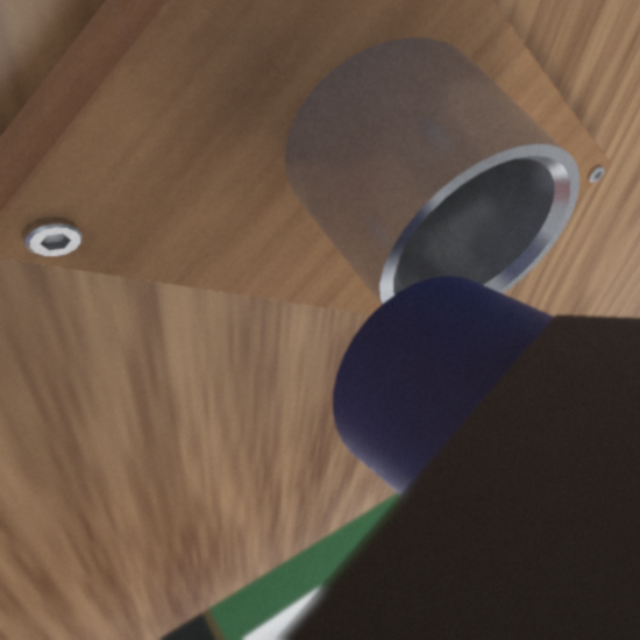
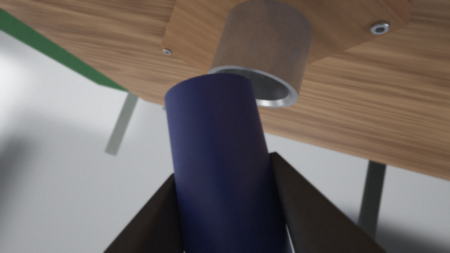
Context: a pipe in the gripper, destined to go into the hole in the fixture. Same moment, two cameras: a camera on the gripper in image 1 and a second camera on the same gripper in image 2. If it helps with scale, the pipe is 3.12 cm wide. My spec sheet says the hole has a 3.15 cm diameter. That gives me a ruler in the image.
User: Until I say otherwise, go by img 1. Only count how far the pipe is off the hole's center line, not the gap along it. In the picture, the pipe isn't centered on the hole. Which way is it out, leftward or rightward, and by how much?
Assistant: Leftward, 20.1 mm

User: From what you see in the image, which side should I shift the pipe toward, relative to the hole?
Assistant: The right

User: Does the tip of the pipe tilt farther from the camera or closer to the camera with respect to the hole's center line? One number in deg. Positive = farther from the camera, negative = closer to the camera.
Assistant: +23

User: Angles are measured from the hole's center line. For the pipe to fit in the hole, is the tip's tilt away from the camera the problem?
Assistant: Yes
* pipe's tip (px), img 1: [431, 373]
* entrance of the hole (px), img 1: [489, 243]
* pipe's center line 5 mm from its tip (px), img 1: [452, 385]
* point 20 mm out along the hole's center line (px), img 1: [565, 327]
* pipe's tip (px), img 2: [209, 95]
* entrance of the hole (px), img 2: [251, 90]
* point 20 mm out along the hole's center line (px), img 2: [238, 133]
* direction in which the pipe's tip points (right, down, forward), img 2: [-0.19, -0.95, 0.24]
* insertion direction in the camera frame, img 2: [0.29, -0.94, 0.17]
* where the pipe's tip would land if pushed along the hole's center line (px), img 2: [219, 65]
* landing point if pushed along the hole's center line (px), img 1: [389, 318]
